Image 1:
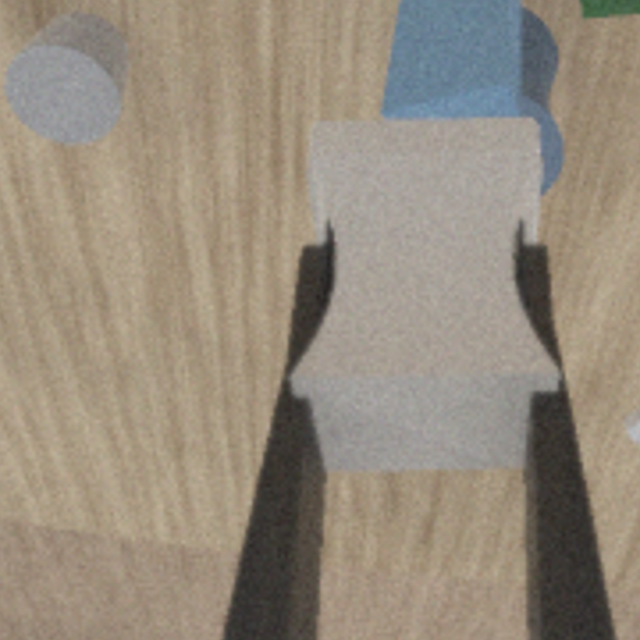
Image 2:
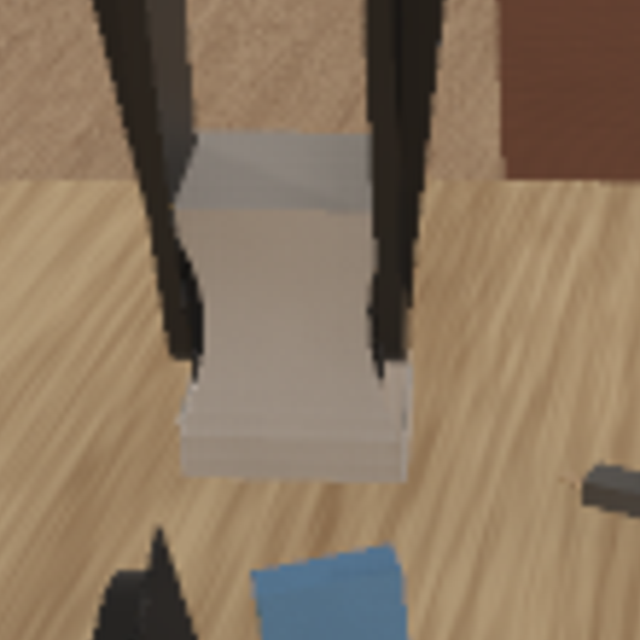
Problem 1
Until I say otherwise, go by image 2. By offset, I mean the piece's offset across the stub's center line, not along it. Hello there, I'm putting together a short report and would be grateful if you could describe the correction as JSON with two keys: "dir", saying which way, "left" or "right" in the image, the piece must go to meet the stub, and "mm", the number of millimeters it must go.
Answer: {"dir": "right", "mm": 1.8}

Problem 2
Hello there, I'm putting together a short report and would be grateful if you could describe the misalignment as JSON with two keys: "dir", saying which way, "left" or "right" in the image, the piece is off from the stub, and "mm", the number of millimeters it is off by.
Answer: {"dir": "left", "mm": 1.8}

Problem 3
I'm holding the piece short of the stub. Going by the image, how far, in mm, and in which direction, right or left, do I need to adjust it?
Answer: 1.8 mm, right

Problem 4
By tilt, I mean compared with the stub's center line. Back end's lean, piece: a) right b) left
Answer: a

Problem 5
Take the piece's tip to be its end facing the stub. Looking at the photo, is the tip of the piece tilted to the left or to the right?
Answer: To the left.

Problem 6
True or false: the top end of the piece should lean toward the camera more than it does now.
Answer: False

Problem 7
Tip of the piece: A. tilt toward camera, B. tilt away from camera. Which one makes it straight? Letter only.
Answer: A

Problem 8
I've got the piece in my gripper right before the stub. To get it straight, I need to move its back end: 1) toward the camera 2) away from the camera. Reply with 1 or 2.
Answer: 2

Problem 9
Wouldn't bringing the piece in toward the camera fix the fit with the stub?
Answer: Yes

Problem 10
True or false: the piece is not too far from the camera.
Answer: False

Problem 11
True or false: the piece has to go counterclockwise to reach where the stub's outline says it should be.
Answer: True.

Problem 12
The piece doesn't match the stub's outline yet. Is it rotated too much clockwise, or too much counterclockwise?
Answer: It's rotated too much clockwise.

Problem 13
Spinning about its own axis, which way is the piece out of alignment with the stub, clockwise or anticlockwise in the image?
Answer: It's out clockwise.
